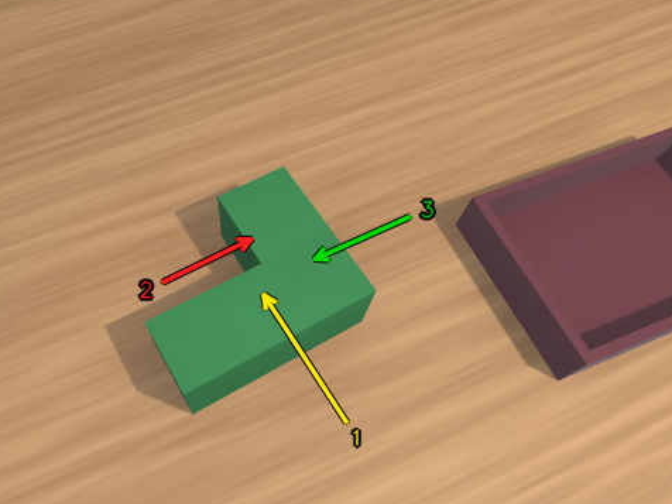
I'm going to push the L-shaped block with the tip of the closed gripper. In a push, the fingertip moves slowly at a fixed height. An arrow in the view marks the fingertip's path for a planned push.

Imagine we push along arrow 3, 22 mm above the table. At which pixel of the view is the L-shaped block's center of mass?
(264, 292)

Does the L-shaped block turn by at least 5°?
No.
